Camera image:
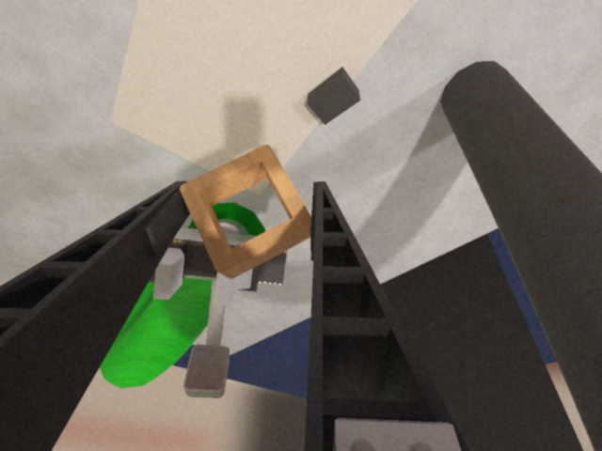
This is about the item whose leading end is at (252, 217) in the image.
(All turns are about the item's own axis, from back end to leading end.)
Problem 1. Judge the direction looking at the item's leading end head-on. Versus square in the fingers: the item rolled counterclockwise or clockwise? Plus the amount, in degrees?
Clockwise, 30°

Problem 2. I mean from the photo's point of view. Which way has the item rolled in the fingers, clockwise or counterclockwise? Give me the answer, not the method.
Counterclockwise
